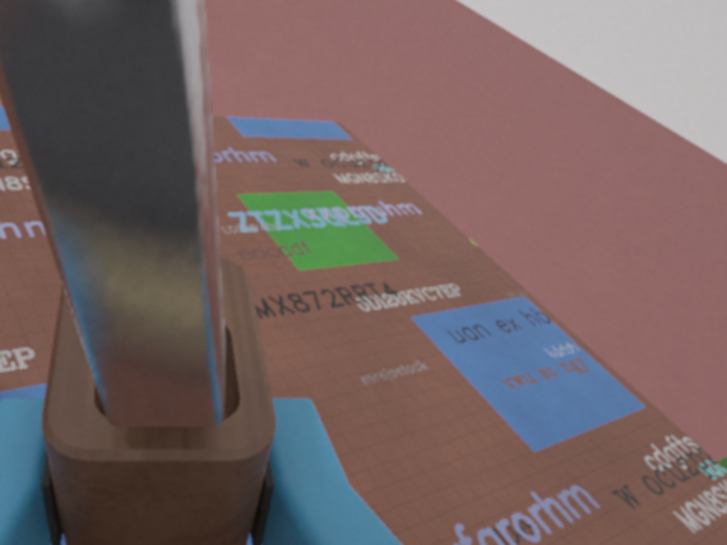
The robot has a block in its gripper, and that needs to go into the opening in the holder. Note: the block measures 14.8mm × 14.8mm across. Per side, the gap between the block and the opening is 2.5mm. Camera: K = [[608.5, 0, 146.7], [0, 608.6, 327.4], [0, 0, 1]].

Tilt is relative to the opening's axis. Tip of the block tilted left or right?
Right
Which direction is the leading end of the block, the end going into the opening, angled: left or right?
right
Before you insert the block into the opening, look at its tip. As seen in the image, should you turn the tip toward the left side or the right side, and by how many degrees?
The left side, 7 degrees
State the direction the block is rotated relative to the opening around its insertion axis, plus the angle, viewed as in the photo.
clockwise, 5°
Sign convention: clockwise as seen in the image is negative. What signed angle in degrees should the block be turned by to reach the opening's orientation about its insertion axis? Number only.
5
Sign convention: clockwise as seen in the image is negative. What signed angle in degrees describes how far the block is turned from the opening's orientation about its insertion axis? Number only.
-5
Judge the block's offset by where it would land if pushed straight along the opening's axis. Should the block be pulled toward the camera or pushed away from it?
pushed
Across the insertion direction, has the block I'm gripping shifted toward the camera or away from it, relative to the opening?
It has shifted toward the camera.
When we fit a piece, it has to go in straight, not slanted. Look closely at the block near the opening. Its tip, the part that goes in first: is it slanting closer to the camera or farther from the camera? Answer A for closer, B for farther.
B
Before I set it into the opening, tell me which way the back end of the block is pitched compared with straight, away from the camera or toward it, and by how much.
Toward the camera by 4°
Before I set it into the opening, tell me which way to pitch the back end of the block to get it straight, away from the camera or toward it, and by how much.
Away from the camera by 4°
